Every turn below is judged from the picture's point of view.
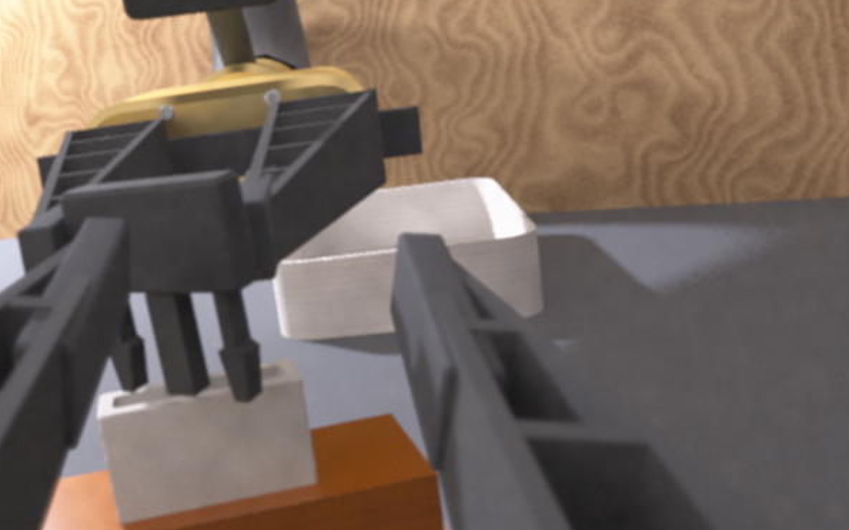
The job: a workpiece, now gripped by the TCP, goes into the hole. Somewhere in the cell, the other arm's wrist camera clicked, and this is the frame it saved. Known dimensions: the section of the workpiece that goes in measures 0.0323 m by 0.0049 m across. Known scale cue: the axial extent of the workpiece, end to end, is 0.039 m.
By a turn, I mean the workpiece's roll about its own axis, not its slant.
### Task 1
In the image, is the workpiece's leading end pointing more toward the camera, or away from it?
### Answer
Away

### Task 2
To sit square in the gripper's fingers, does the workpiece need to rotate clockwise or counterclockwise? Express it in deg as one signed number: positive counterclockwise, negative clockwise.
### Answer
+27

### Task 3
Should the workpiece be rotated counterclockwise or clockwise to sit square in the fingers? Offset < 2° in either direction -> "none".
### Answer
Counterclockwise
